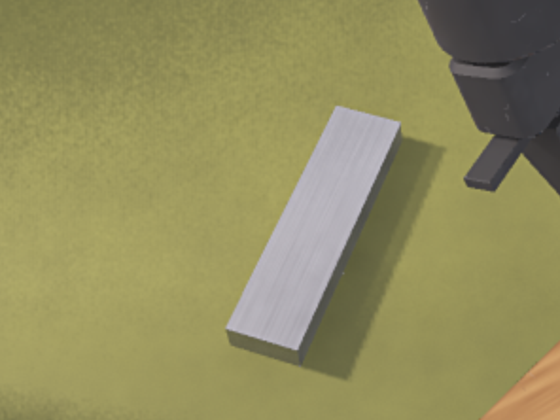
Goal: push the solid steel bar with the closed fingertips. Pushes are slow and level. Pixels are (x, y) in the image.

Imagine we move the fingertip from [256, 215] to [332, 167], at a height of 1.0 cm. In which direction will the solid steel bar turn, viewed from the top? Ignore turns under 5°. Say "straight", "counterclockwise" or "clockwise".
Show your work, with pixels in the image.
In the image, it goes mostly right.
The center of mass is at [319, 228].
The push's line passes above the center of mass.
Pushing right, above the center of mass, turns it clockwise.
Answer: clockwise
